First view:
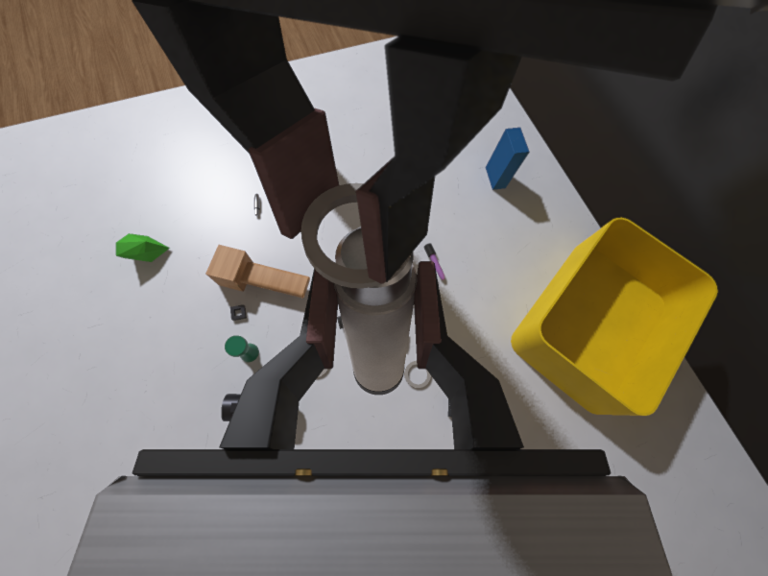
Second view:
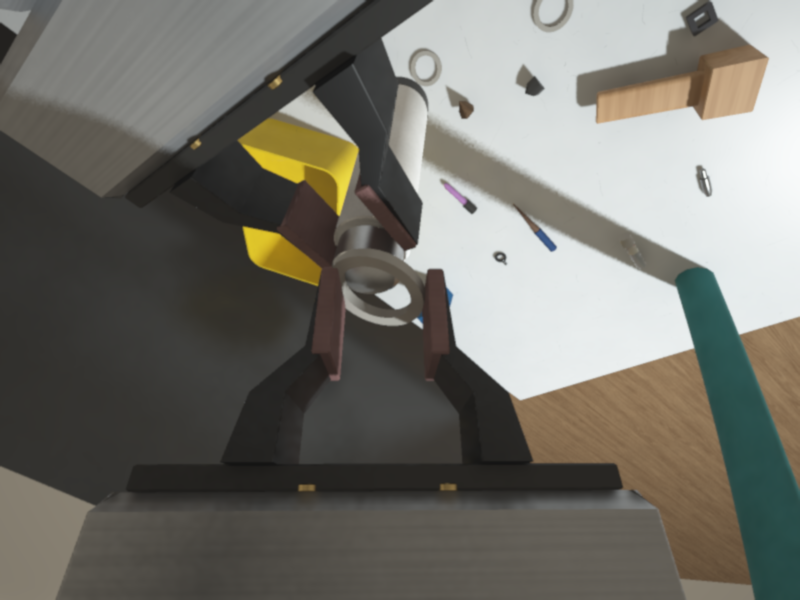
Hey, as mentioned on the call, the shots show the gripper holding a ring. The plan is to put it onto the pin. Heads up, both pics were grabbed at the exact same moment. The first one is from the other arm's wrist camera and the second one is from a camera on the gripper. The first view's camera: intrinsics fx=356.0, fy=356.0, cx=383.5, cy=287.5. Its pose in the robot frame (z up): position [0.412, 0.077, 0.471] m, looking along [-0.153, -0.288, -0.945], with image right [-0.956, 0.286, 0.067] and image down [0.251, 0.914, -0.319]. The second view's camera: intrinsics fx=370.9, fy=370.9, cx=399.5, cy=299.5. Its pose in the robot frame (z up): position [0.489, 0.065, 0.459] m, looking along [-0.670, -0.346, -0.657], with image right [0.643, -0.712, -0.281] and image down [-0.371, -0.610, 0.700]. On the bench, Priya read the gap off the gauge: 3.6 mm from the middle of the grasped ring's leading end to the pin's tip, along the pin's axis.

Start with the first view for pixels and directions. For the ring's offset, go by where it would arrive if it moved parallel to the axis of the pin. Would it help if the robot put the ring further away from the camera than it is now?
No

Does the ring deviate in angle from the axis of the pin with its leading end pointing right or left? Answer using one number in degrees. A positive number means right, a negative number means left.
-4

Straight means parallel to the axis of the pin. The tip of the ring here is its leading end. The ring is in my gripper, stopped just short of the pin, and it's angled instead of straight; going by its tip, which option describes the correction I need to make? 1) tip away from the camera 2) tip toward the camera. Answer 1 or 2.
2

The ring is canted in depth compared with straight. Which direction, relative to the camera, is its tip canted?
Away from the camera

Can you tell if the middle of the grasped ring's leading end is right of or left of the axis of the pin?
left
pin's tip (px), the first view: (374, 250)
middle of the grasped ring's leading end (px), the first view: (358, 237)
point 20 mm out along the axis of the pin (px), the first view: (372, 205)
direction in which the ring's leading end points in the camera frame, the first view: [-0.09, 0.36, 0.93]
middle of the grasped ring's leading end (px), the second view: (378, 285)
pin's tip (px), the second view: (365, 276)
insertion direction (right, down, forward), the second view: [0.11, -0.82, 0.56]
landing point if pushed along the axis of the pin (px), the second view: (380, 277)
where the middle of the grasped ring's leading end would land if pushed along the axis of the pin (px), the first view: (359, 244)
